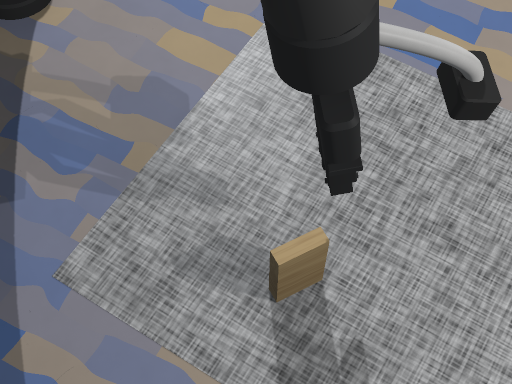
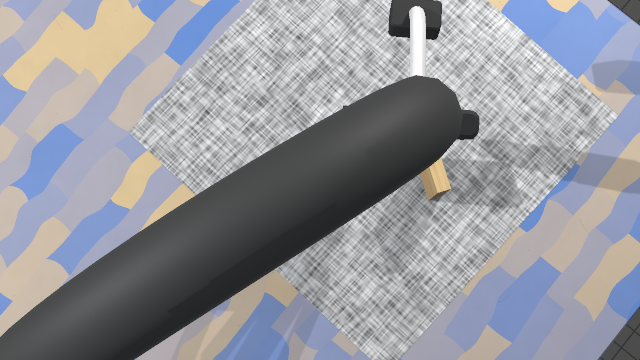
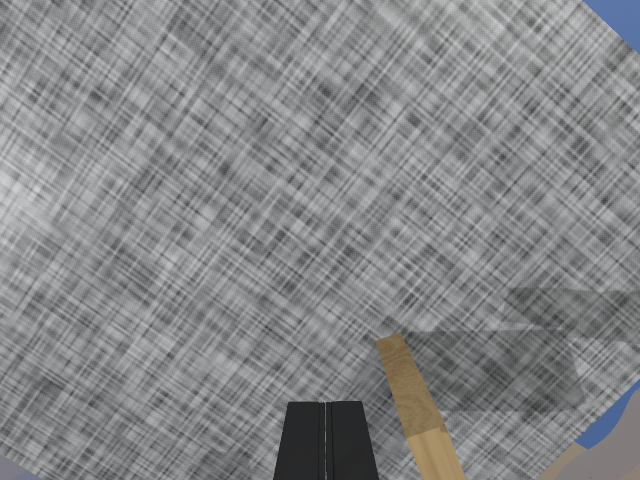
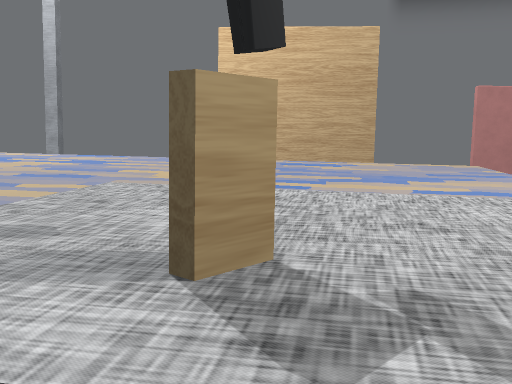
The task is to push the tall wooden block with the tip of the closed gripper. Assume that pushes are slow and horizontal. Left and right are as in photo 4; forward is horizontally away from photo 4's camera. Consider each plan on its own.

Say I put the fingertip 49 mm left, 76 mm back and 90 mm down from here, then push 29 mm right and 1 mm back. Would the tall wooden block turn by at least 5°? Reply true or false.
true

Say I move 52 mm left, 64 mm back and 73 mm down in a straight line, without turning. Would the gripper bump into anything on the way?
Yes

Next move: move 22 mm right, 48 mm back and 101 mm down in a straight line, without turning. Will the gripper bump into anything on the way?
Yes
